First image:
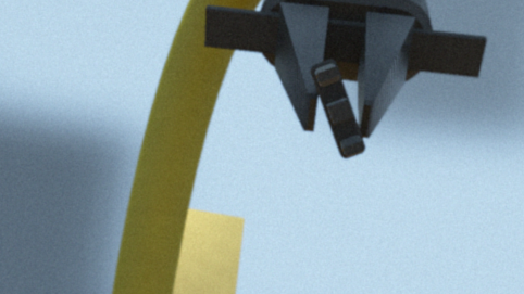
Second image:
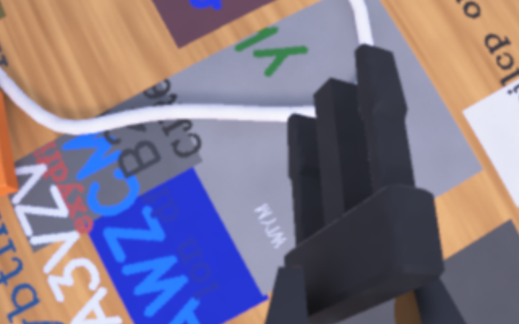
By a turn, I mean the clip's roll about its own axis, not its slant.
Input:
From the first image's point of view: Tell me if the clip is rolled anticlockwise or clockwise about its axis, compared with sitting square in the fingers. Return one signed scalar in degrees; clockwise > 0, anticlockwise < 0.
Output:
-27
